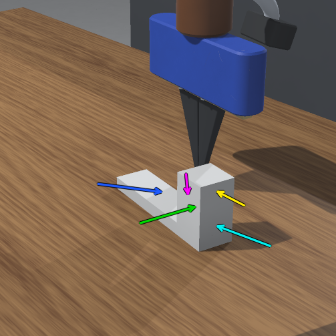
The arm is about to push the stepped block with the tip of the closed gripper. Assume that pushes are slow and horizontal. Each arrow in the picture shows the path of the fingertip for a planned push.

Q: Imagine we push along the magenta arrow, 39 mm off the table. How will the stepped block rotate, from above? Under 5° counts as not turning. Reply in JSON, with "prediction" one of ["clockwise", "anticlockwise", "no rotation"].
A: {"prediction": "no rotation"}
